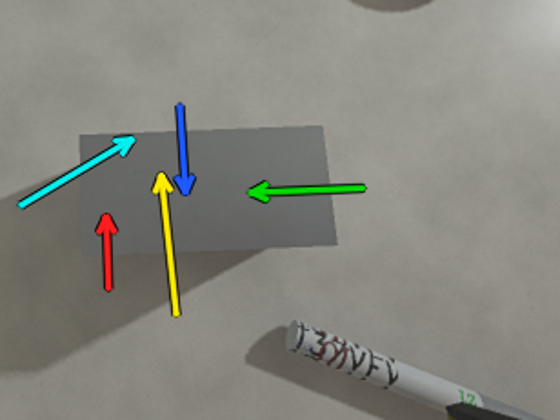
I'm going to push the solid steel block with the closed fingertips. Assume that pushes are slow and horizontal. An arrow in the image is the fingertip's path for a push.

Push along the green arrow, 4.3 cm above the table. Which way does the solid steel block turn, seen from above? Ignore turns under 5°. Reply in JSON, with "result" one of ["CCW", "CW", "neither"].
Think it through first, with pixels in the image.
The push goes from (363, 188) to (251, 192).
In the image, it goes mostly left.
The center of mass is at (192, 196).
The push's line passes through the center of mass.
Pushing left, through the center of mass, slides it with almost no turn.
Answer: {"result": "neither"}
